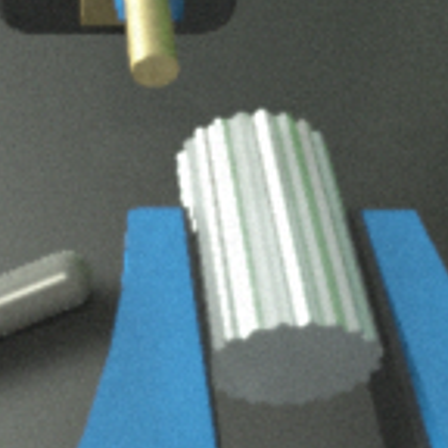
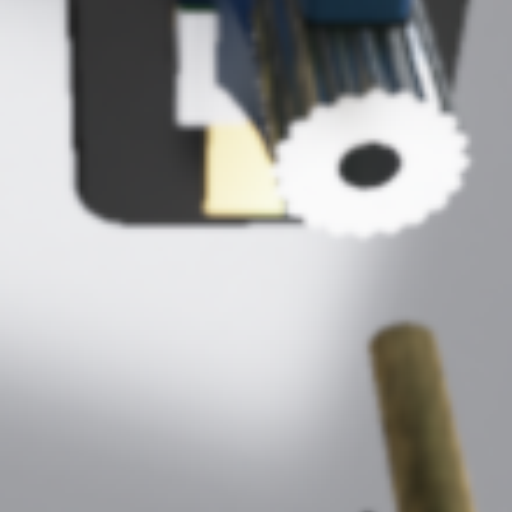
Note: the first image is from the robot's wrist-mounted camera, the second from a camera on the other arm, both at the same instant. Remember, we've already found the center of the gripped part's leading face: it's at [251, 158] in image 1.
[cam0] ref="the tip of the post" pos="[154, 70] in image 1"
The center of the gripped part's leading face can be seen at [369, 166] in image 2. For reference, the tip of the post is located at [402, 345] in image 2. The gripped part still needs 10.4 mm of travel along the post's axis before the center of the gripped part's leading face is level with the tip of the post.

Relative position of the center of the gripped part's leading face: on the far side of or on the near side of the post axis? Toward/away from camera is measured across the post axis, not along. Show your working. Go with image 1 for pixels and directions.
Image 1: leading end at [251, 158], post at [154, 70]
Image 2: leading end at [369, 166], post at [402, 345]
Let g be the gap along the axis, d the offset away from image 1's camera, and s the offset to the right in image 1
s ≈ 9.1 mm
In image 1 it looks 10.1 mm out along the axis: 0.74 g + 0.67 d - 0.04 s = 10.1
In image 2 it looks 0.2 mm across the axis (right is positive): -0.9 d + 0.43 s = 0.2
Solving: g = 10.4 mm, d = 4.1 mm
Answer: Far side
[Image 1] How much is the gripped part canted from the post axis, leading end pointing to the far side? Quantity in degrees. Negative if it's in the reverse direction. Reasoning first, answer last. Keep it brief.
If it were straight, the gripped part would be seen about 54° from end-on
It's seen about 55° from end-on
Its tail end leans 55 - 54 = 1° to the far side, so its leading end points to the near side
Answer: -1
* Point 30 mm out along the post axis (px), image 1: [183, 326]
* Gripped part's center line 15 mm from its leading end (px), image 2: [343, 54]
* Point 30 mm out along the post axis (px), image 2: [354, 104]
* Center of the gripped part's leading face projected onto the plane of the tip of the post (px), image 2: [388, 260]
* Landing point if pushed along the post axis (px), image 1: [236, 83]
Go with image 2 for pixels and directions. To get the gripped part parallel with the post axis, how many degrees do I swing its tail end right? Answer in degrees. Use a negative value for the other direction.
1
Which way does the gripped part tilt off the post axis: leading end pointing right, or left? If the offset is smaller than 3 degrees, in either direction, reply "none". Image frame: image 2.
none
